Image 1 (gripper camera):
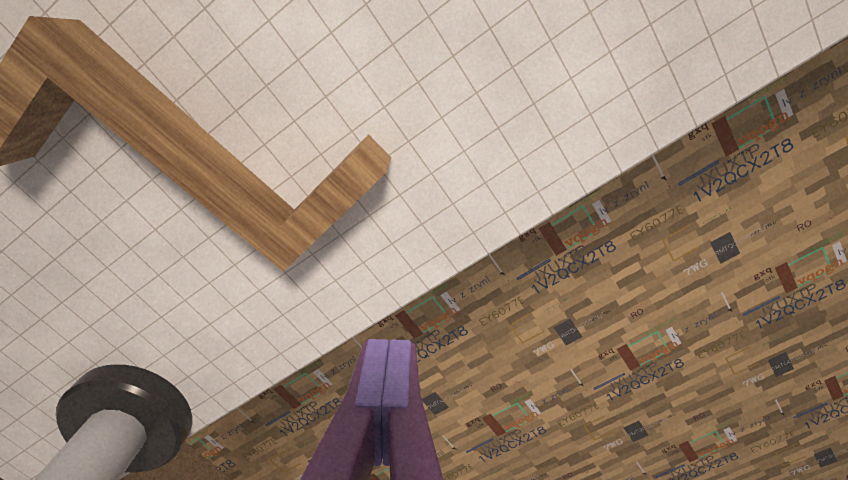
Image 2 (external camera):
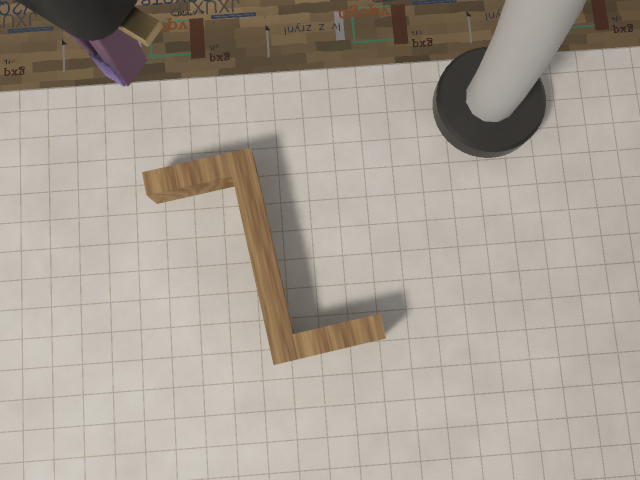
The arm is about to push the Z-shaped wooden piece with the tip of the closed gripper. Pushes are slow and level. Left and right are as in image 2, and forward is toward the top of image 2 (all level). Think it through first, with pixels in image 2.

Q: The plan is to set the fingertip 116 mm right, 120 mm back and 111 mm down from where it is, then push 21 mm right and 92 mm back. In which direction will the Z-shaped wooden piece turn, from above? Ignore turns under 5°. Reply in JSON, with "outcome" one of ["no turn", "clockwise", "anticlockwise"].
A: Center of mass: (263, 256)
Path: (312, 274) to (340, 396)
Looking along the push, its line passes 34 mm left of the center of mass.
Pushing on the left turns it clockwise.
Answer: {"outcome": "clockwise"}
